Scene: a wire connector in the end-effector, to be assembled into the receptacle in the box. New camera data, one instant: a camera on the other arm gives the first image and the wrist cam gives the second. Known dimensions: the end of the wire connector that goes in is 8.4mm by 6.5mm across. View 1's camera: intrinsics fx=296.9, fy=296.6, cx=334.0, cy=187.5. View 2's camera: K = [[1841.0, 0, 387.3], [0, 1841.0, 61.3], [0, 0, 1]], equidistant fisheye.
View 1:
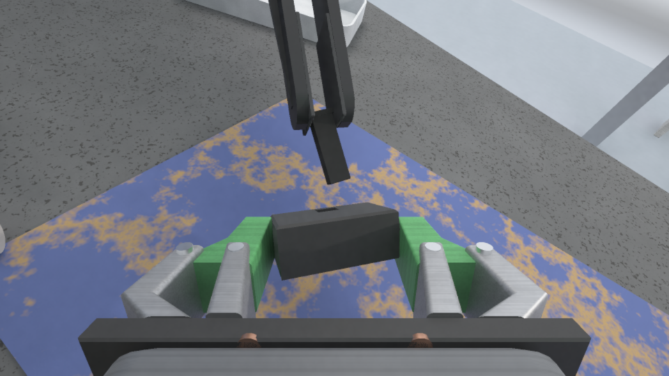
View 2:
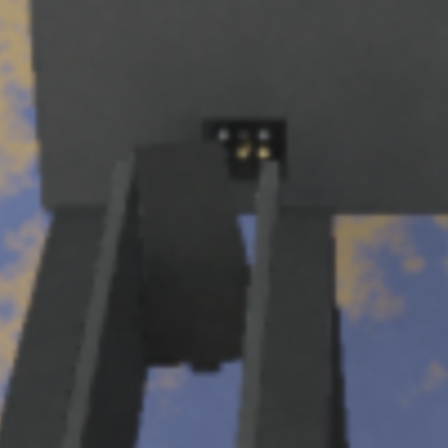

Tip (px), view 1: (338, 181)
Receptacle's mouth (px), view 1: (326, 209)
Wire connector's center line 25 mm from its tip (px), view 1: (321, 121)
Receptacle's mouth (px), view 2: (244, 150)
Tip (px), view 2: (178, 172)
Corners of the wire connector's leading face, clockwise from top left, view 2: (132, 144), (221, 138), (223, 199), (135, 205)
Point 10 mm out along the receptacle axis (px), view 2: (236, 187)
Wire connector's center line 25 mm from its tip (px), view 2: (201, 304)
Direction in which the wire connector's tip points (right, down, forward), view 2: [-0.18, -0.39, 0.90]
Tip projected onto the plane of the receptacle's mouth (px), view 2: (189, 132)
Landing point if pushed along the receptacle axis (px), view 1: (341, 208)
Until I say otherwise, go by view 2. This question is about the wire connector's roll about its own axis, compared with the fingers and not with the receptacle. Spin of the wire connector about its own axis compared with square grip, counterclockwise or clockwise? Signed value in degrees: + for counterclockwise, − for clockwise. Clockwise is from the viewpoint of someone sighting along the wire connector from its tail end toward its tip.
0
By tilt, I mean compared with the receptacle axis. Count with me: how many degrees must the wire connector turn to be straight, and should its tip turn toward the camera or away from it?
2 degrees, away from the camera.
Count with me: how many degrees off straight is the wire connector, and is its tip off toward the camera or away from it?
2 degrees, toward the camera.
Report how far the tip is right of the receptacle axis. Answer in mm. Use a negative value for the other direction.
-5.8
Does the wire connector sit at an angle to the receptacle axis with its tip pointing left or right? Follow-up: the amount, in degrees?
Left, 11°
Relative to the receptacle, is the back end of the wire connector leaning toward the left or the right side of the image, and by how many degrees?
Toward the right side, 11 degrees
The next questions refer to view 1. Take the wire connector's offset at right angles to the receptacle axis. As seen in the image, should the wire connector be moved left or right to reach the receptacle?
Left
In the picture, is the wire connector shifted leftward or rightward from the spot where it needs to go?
It's shifted rightward.
